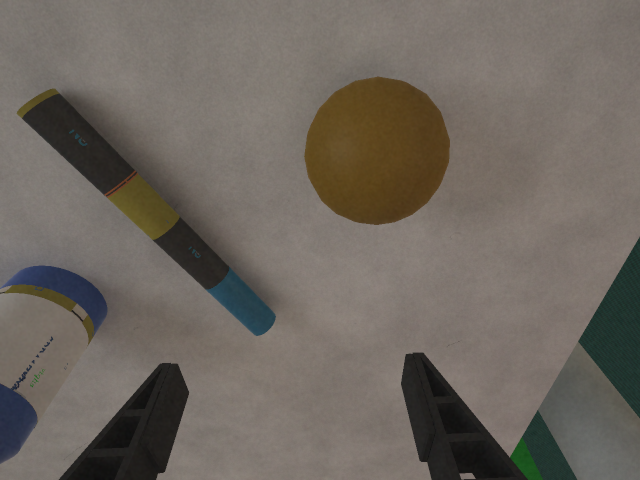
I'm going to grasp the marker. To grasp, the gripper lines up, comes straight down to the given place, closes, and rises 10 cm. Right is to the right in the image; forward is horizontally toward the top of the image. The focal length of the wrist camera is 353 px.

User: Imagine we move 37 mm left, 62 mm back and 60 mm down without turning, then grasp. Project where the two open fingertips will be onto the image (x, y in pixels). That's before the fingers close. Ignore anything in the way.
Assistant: (173, 354) and (301, 349)

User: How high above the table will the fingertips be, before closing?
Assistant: 13 mm

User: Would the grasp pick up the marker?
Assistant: No
